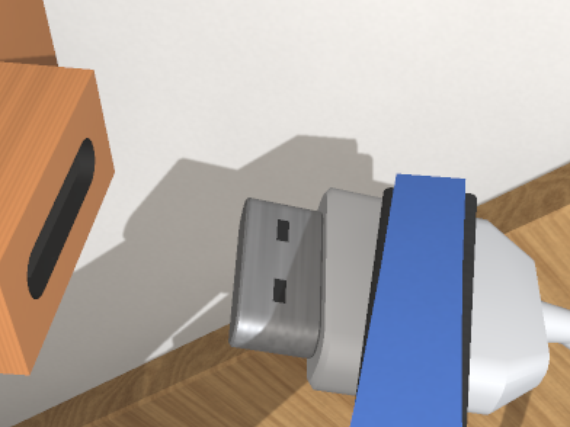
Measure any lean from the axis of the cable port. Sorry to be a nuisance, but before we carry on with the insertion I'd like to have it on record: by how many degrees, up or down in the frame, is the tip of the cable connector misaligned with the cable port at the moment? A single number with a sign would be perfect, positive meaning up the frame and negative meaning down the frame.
+6°

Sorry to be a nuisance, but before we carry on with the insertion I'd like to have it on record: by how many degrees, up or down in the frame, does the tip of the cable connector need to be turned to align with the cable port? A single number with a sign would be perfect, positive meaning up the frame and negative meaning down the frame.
-6°

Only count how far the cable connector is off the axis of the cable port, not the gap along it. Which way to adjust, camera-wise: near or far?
Near.

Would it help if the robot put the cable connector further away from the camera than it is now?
No

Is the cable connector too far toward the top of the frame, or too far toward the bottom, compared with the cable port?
Too far toward the bottom

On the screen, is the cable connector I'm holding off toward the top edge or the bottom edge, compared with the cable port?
bottom

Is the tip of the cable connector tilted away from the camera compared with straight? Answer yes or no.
no

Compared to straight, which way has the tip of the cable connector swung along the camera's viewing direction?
Toward the camera

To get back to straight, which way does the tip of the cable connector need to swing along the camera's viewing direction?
Away from the camera
